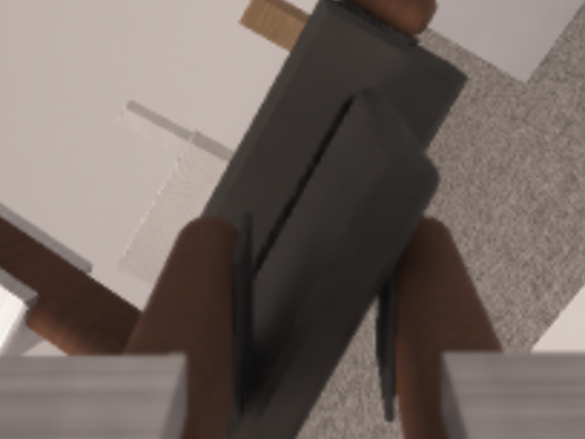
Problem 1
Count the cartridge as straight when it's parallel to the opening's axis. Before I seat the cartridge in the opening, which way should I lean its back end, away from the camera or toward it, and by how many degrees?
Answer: Away from the camera, by 2 degrees.
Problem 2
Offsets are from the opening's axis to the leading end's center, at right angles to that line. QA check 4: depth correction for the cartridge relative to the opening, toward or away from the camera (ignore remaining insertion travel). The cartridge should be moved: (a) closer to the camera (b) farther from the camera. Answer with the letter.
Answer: b
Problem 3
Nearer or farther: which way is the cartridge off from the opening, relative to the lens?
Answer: Nearer
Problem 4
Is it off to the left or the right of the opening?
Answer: right
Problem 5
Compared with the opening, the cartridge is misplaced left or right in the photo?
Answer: Right
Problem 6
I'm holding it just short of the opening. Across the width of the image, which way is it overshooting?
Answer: To the right.
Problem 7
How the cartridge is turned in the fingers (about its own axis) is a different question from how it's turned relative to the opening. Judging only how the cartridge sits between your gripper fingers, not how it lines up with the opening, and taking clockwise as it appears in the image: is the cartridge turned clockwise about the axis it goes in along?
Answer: Yes
